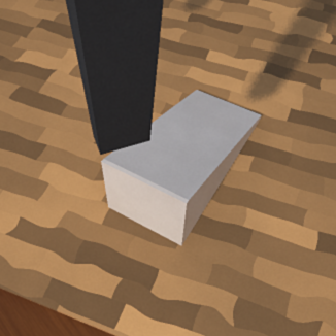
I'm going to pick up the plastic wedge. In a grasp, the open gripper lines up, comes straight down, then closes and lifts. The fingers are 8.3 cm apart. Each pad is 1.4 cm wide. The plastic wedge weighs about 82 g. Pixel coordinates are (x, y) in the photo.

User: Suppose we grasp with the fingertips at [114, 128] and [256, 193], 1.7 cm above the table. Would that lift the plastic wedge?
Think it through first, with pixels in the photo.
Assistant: Way in: clear.
The fingers overlap it by 1.2 cm from their tips.
Width at the pads: 4.2 cm
Once gripped, the pads press on it head-on.
Weight: about 82 g
Center of mass: [178, 162], 0.0 cm horizontally from the middle of where it's gripped
The pads can hold that.
Answer: Yes.
